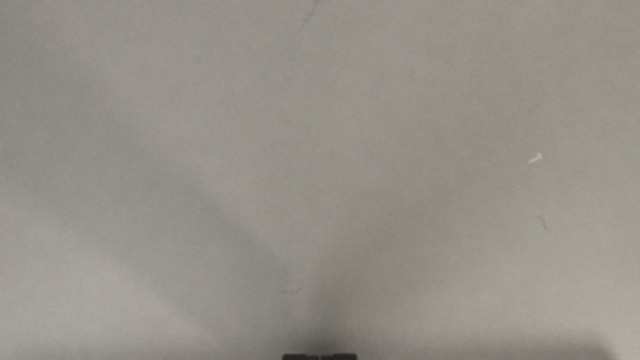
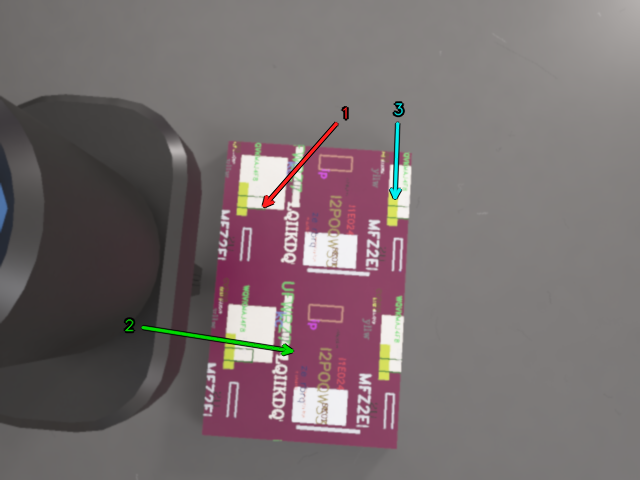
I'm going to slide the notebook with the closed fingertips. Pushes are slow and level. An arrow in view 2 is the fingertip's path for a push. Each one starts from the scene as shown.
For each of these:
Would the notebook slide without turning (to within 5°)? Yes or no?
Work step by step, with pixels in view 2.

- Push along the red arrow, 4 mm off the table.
Center of mass: (310, 290)
Path: (336, 123) to (264, 205)
Looking along the push, its line passes 47 mm right of the center of mass.
Pushing on the right turns it counterclockwise.
Answer: No

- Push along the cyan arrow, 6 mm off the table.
Center of mass: (310, 290)
Path: (397, 123) to (395, 197)
Looking along the push, its line passes 41 mm left of the center of mass.
Pushing on the left turns it clockwise.
Answer: No
